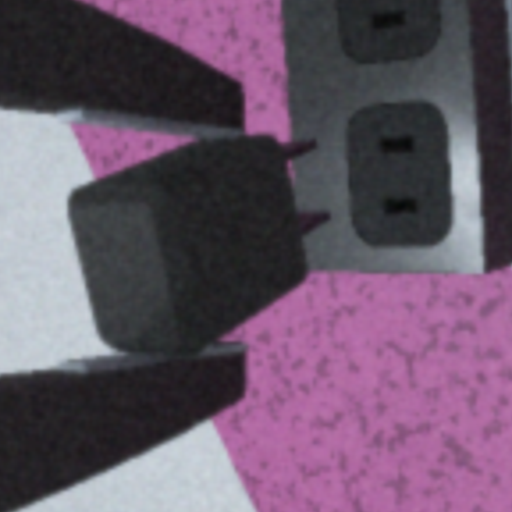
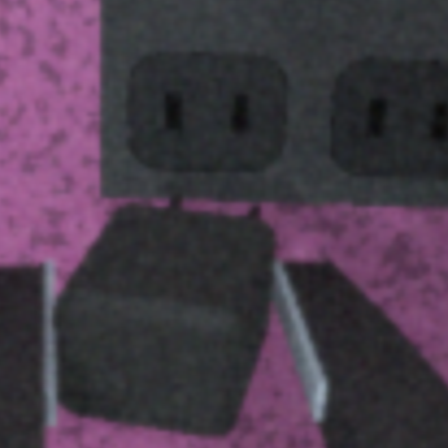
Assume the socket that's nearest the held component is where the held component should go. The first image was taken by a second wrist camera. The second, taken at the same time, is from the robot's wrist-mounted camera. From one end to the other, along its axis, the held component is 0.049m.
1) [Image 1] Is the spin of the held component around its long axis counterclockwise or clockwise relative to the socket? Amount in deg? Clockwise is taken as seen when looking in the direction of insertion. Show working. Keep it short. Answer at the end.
Across its tip, its midline runs from (301,139) to (316,219)
Matched to the socket, that would run from (301,139) to (316,219)
So it's rolled about 0°
Final answer: 0 degrees
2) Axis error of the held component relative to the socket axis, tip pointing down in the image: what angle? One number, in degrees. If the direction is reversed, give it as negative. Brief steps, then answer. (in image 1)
Tip at (309,179)
30 mm back along its center line: (206,233)
If it were straight, that would be at (198,190)
The difference has a component of 43.6 px down in the image
At about 6.73 px/mm, that's 43.6 / 6.73 = 6.5 mm
Its rear end leans asin(6.5 / 30) = 13° that way, so its tip points up in the image
Final answer: -13
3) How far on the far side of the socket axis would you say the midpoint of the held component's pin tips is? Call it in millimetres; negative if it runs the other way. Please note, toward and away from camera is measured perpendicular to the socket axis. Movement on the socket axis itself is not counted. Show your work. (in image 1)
Image 1: tip at (309,179), socket at (398,175)
Image 2: tip at (216,216), socket at (207,113)
Let g be the gap along the axis, d the offset away from image 1's camera, and s the offset downward in image 1
s ≈ -0.7 mm
In image 1 it looks 15.4 mm out along the axis: 0.47 g + 0.88 d = 15.4
In image 2 it looks 16.7 mm out along the axis: 0.34 g - 0.94 d - 0.05 s = 16.7
Solving: g = 39.3 mm, d = -3.5 mm
Final answer: -3.5
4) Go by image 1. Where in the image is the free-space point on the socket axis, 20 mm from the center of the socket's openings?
(349,180)
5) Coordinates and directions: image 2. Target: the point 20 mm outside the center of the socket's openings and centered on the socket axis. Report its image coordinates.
(209,151)
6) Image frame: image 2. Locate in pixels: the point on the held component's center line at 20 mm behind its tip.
(190,271)
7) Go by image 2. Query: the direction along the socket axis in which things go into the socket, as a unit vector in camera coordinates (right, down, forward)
[0.11, -0.42, 0.90]
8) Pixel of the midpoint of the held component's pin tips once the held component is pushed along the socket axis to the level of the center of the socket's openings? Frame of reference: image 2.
(211,130)
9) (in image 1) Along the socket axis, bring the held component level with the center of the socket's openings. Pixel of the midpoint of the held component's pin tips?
(413,170)
